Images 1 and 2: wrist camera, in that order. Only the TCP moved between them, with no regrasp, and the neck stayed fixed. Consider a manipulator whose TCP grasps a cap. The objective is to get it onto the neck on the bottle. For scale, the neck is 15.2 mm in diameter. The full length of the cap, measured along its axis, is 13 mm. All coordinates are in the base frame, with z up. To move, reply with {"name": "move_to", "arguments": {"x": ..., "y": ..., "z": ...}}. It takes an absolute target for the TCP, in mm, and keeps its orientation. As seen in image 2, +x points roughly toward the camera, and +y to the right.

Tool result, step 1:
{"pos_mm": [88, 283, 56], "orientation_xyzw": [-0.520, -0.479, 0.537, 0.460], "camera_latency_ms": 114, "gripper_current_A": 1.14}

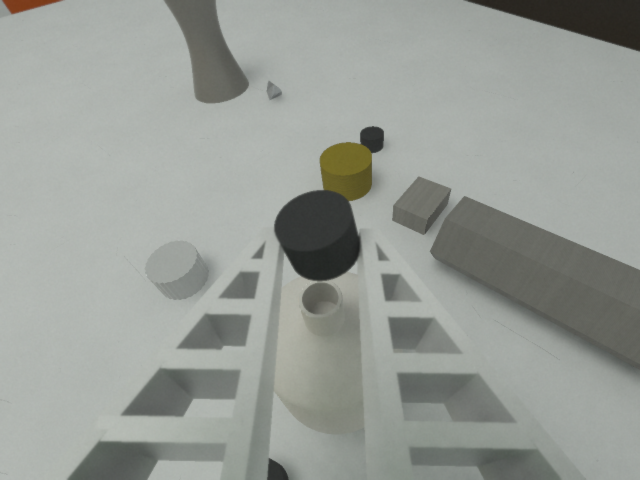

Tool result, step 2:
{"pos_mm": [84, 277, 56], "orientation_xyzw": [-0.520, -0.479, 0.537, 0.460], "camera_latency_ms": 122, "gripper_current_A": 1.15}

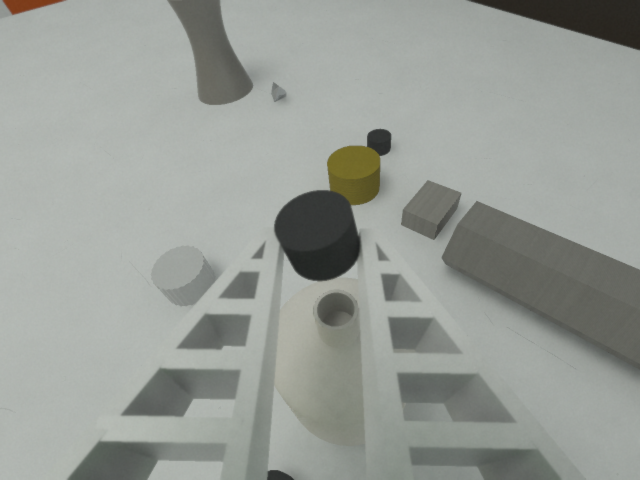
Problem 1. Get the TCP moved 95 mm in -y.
{"name": "move_to", "arguments": {"x": 84, "y": 182, "z": 56}}
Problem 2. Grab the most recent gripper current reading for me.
1.15 A
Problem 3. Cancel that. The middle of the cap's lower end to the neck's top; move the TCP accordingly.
{"name": "move_to", "arguments": {"x": 84, "y": 277, "z": 24}}
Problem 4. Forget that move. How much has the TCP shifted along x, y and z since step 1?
[-4, -6, 0]
